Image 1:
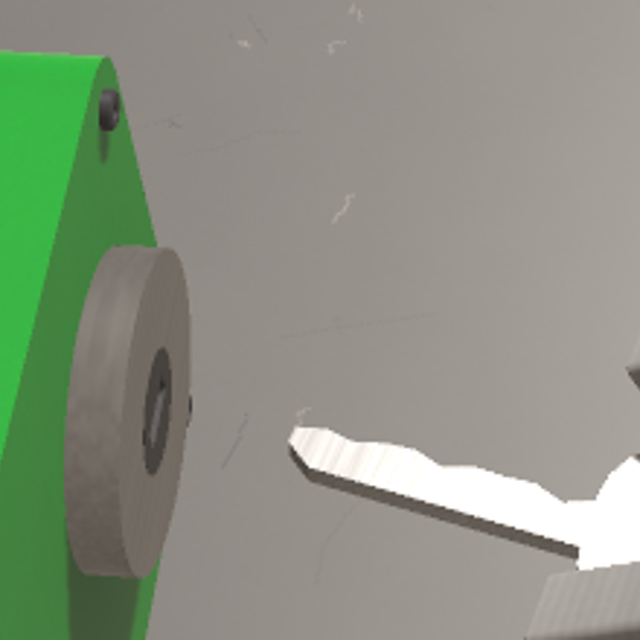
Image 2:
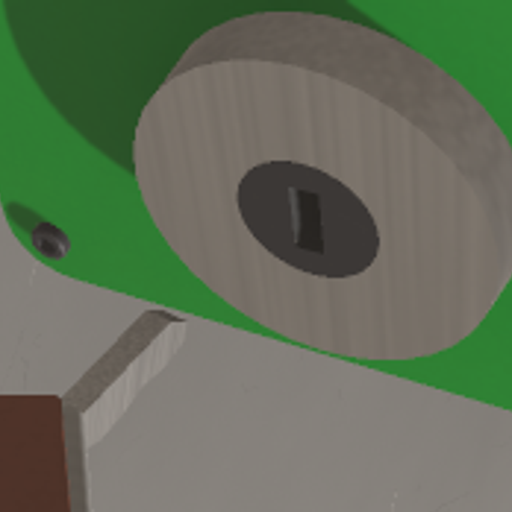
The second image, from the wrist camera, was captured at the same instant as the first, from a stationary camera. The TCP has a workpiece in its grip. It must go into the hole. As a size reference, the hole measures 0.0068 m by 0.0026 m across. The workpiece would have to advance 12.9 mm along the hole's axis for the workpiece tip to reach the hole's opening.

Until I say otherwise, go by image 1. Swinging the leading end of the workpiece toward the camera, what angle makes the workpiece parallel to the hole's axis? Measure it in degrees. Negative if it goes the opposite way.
7.0
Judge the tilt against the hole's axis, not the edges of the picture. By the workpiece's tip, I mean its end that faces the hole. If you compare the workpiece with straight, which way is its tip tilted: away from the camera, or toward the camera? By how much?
Away from the camera, 7.0 degrees
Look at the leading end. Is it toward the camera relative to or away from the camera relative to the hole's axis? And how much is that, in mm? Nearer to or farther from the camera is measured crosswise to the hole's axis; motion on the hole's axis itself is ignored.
4 mm away
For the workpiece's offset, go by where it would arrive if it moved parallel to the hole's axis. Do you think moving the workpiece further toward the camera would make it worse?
No
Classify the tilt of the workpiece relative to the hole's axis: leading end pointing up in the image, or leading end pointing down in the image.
up
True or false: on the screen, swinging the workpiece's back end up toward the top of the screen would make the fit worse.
False
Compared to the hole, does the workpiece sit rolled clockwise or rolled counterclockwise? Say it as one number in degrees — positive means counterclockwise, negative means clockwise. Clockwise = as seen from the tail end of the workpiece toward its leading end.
-9.6
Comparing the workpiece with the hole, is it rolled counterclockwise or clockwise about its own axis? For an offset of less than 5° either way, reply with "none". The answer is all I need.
clockwise
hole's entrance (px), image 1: (157, 411)
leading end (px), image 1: (292, 441)
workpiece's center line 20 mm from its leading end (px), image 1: (484, 496)
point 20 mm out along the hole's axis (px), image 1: (360, 424)
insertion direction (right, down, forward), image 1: [-0.99, -0.05, 0.10]
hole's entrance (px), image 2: (306, 220)
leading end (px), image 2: (173, 325)
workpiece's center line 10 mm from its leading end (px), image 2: (105, 397)
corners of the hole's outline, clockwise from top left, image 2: (288, 186), (318, 193), (324, 254), (295, 246)
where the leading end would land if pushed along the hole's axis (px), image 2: (255, 209)
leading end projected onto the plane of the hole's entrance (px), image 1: (164, 432)
